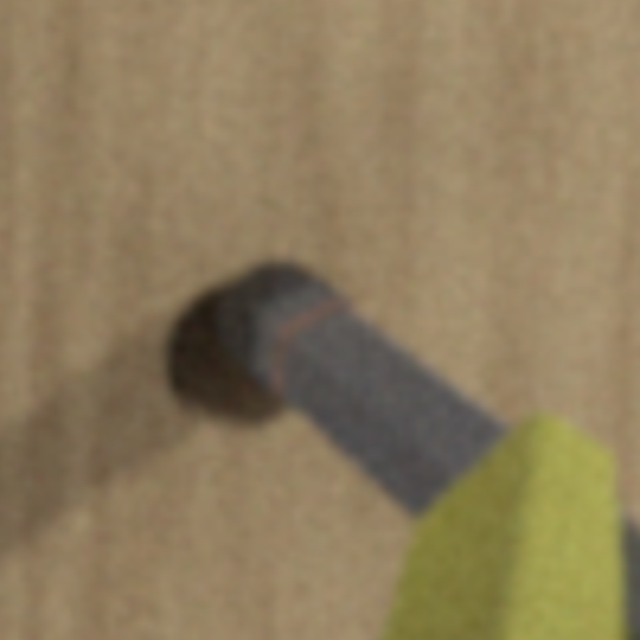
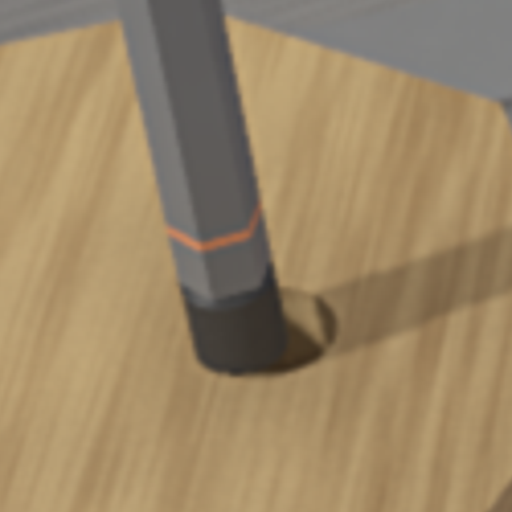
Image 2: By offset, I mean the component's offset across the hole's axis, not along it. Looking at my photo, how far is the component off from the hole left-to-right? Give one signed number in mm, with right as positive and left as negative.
-3 mm
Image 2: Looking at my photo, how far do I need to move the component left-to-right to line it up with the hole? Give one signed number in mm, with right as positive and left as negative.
+3 mm
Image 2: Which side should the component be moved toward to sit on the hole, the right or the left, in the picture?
right
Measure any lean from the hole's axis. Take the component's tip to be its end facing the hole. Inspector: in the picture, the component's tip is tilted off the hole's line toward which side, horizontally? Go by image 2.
Right
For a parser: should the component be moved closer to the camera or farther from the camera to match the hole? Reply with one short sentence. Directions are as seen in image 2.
It should be moved farther from the camera.
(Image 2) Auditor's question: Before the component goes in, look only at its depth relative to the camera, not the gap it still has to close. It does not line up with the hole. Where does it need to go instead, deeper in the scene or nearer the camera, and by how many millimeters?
Deeper in the scene, 3 mm
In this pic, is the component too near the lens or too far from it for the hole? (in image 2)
Too near
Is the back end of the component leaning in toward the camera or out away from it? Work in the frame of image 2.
away
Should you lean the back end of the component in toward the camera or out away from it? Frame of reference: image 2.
toward
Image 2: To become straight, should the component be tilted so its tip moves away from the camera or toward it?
It should be tilted so its tip moves away from the camera.
